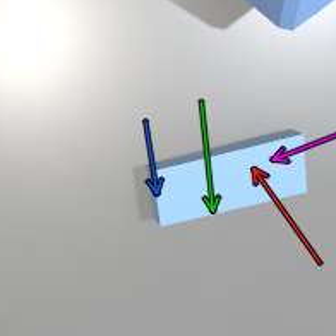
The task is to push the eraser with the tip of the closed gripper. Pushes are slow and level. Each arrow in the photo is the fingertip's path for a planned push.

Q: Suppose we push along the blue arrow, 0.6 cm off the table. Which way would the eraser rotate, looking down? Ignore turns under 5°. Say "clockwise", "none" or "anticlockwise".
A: anticlockwise
